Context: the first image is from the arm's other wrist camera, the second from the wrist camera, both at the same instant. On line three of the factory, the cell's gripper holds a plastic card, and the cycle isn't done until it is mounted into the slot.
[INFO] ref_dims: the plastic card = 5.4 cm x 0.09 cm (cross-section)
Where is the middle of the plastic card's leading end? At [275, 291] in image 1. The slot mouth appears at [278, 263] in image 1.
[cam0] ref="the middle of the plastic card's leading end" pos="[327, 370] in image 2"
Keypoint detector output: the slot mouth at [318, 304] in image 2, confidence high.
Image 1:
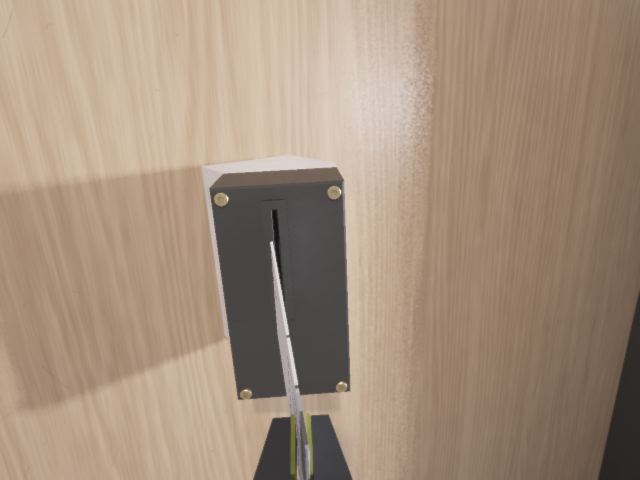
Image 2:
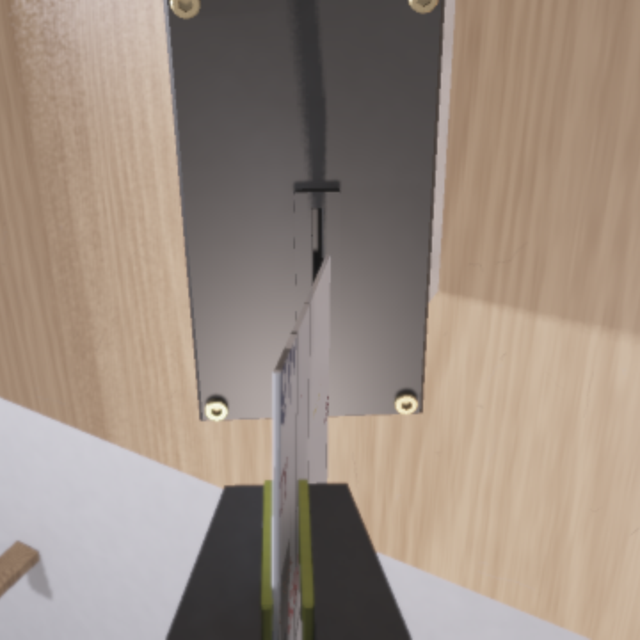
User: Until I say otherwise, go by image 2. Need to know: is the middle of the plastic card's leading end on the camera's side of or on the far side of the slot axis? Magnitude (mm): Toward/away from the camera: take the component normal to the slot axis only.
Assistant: 0.7 mm to the camera's side
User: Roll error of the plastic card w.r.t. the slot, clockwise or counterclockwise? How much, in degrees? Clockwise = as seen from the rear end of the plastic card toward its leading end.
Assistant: 1° clockwise
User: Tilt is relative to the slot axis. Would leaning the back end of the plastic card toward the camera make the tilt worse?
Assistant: Yes
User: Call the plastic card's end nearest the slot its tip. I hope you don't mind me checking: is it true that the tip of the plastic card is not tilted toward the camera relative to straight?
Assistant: Yes
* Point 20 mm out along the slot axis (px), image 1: [277, 279]
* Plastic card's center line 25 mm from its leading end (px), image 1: [282, 334]
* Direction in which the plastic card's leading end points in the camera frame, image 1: [-0.19, -0.57, 0.80]
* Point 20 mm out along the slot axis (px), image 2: [322, 345]
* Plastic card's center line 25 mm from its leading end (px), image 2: [318, 409]
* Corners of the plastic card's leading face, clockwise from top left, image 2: [326, 260], [330, 260], [327, 477], [323, 477]
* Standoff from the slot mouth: 31.5 mm
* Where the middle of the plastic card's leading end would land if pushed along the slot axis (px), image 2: [320, 302]
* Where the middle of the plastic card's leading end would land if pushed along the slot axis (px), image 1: [278, 264]
